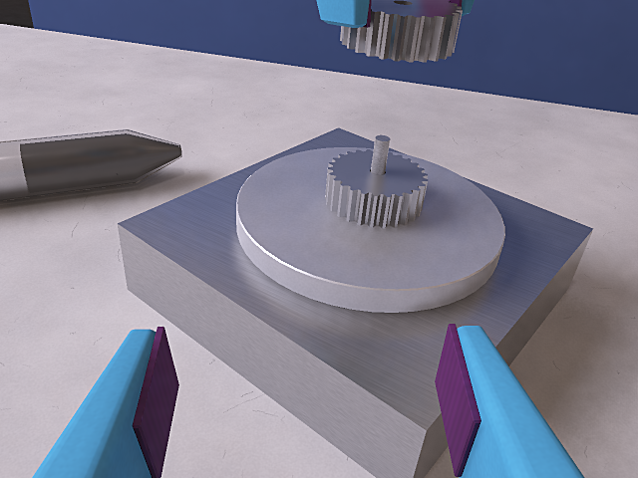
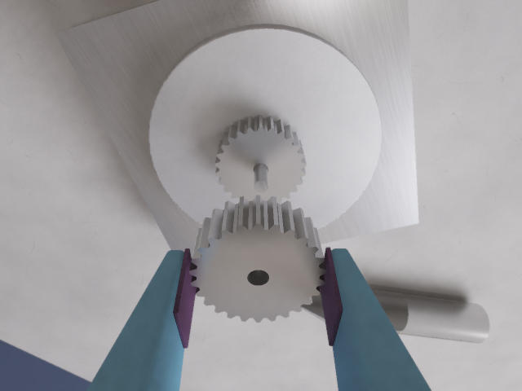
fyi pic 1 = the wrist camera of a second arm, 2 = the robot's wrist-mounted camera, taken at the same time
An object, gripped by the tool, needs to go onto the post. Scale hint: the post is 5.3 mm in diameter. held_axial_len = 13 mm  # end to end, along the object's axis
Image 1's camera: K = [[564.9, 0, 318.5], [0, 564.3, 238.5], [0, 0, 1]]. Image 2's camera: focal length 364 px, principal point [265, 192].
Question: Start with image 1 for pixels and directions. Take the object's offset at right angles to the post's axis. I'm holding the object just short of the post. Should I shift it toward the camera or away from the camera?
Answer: I should shift it toward the camera.
